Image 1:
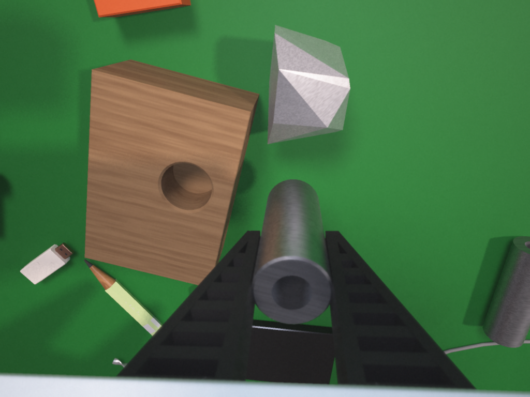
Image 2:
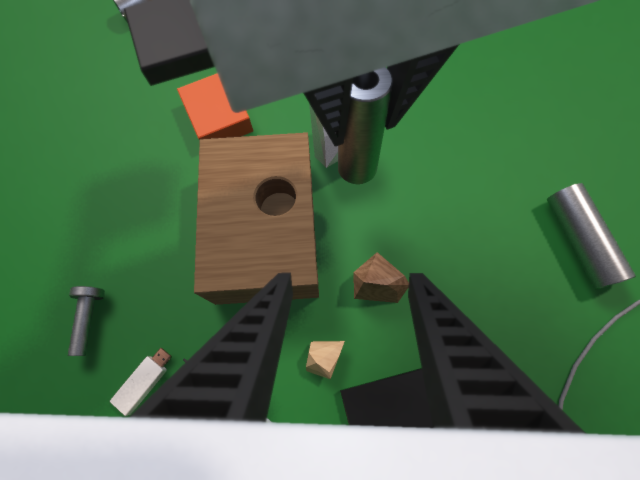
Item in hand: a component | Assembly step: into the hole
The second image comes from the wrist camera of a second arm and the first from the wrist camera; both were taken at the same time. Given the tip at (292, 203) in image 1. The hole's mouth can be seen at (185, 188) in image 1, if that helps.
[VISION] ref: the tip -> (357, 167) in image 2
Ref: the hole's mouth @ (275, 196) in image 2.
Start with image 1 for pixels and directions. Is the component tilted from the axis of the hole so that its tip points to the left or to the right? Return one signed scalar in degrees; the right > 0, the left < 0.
+1
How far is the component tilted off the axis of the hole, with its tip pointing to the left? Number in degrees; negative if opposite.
-1
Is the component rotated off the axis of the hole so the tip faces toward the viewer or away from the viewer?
Away
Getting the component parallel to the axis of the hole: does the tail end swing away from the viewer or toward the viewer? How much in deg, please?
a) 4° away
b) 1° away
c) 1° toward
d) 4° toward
a
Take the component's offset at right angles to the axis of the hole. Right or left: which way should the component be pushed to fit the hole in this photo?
It should be pushed to the left.
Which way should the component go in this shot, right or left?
It should go left.
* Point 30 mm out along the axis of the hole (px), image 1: (162, 224)
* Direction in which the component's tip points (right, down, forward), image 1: [0.07, -0.37, 0.92]
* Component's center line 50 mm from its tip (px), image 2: (364, 93)
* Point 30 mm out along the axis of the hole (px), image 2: (266, 166)
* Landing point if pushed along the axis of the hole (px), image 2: (356, 174)
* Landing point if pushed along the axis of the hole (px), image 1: (293, 194)
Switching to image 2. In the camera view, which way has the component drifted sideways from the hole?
To the right
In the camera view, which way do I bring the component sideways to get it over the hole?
To the left
